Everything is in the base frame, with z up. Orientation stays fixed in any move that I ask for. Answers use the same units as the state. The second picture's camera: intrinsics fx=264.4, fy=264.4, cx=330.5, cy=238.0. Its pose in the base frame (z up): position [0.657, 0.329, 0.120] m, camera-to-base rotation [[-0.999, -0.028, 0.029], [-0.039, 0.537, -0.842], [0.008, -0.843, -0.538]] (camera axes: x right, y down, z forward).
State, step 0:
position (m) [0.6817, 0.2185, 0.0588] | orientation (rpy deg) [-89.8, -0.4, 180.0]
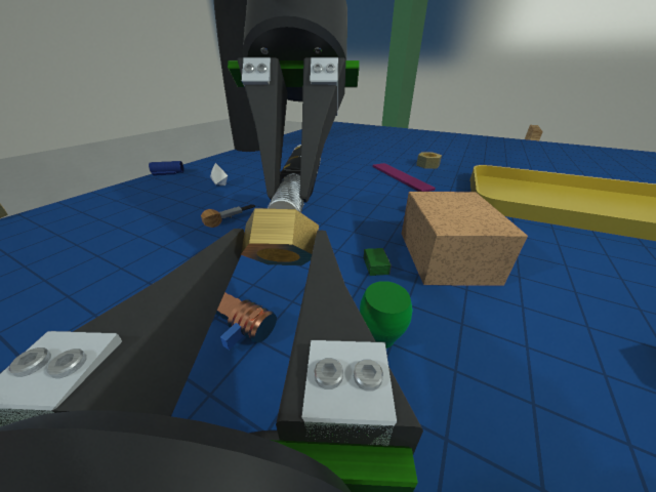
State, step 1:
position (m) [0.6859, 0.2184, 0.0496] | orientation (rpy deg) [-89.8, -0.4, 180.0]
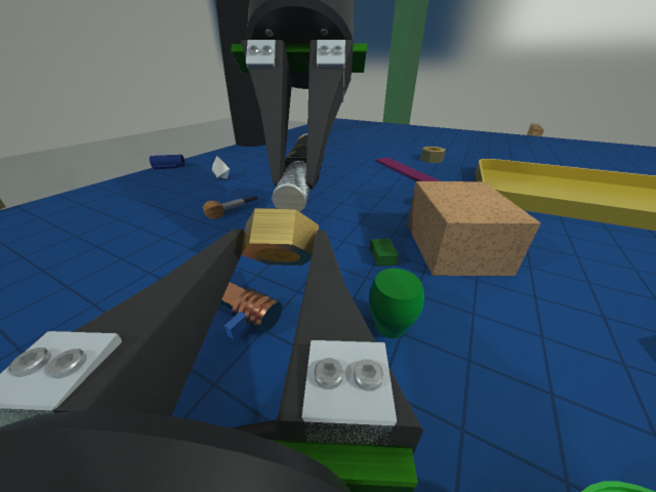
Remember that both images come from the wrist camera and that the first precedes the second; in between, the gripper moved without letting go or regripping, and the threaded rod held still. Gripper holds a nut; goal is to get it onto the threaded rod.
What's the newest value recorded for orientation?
[-89.8, -0.4, 180.0]
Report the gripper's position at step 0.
[0.6817, 0.2185, 0.0588]
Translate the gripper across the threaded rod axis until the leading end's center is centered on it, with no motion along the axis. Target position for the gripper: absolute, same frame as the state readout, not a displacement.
[0.6859, 0.2184, 0.0529]
